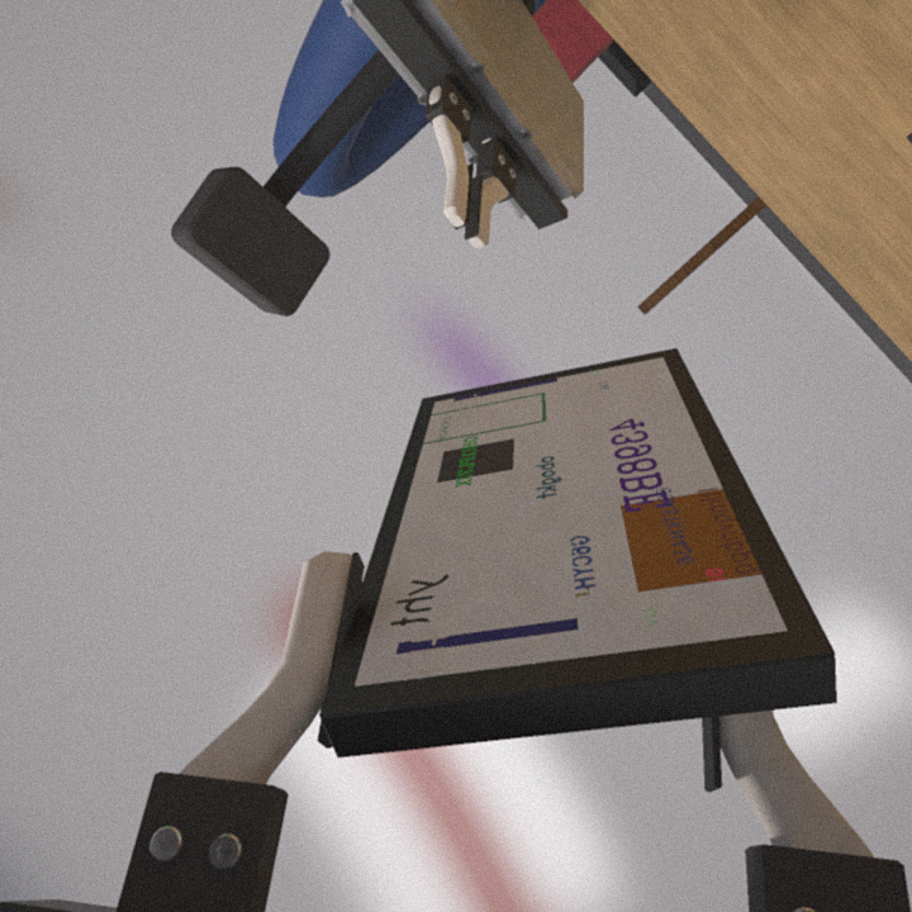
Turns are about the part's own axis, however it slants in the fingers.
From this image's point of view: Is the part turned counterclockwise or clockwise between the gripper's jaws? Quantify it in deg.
15 deg counterclockwise

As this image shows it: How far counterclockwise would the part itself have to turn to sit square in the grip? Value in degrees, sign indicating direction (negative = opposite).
-15

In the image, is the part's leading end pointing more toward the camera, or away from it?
away
